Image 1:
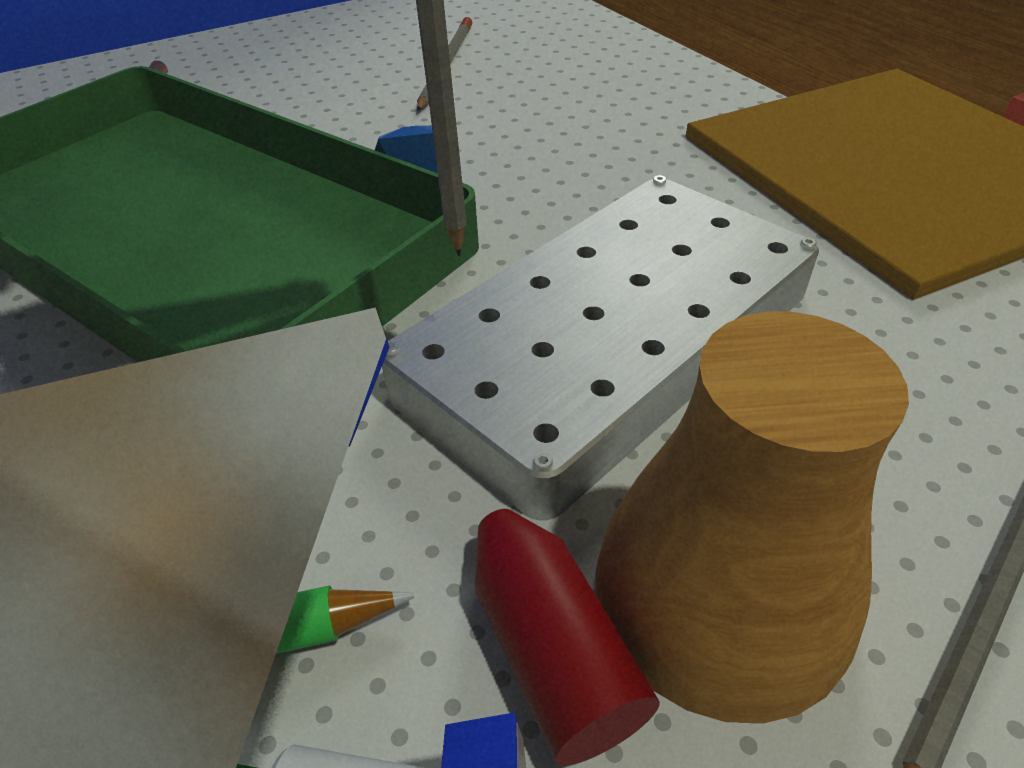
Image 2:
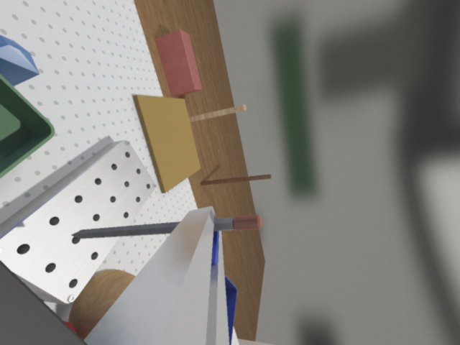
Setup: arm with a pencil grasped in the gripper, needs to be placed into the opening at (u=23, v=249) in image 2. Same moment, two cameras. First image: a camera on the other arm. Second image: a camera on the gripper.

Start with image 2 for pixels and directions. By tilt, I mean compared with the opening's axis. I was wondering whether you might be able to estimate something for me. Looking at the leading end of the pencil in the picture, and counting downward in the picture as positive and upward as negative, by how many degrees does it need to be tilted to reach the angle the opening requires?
-2°
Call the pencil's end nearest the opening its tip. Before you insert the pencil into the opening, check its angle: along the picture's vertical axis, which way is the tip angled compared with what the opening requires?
Down
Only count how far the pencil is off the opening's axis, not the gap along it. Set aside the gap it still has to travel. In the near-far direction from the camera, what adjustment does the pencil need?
Move it nearer the camera.
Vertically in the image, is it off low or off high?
High
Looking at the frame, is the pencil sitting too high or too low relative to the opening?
Too high
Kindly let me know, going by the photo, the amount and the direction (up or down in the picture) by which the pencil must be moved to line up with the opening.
Down, 10.0 mm
